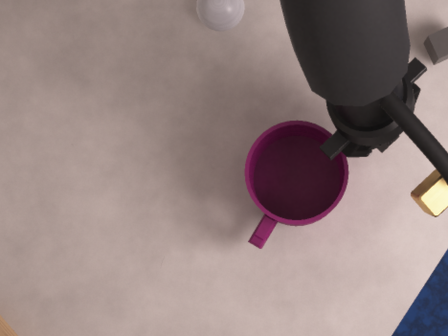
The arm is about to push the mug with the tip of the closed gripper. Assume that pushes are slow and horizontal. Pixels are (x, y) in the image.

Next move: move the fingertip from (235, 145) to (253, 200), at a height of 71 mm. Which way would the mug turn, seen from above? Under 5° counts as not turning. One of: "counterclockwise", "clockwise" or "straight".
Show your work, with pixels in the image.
In the image, it goes mostly down.
The center of mass is at (293, 182).
The push's line passes left of the center of mass.
Pushing down, left of the center of mass, turns it counterclockwise.
Answer: counterclockwise
